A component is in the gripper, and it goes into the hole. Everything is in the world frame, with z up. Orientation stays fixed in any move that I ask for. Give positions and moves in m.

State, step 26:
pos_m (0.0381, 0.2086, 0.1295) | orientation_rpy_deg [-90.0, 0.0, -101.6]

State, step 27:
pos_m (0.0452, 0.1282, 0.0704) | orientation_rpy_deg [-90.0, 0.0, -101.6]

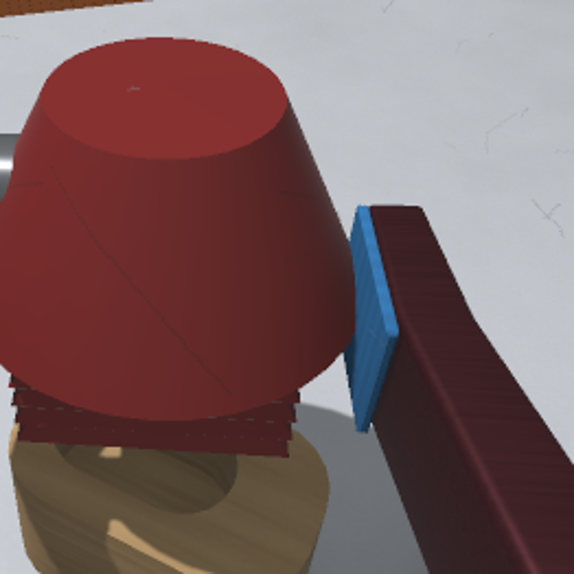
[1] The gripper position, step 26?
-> (0.0381, 0.2086, 0.1295)
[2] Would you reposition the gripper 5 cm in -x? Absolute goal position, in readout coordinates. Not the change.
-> (-0.0048, 0.1282, 0.0704)
